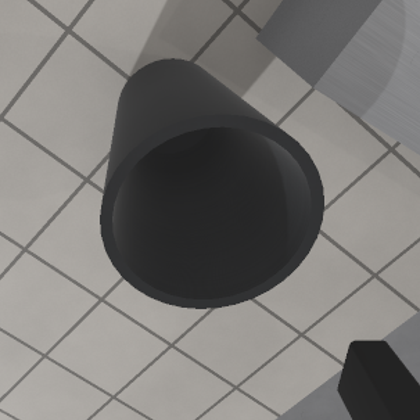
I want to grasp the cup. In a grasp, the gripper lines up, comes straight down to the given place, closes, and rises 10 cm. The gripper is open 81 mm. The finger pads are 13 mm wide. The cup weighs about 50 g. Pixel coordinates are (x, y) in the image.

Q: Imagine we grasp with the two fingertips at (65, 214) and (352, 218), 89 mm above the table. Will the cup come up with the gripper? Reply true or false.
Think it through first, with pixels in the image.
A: Way in: clear.
The fingers overlap it by 4 mm from their tips.
Width at the pads: 61 mm
Once gripped, the pads press on it head-on.
Weight: about 50 g
Center of mass: (185, 152), 2 mm horizontally from the middle of where it's gripped
The pads can hold that.
Answer: true
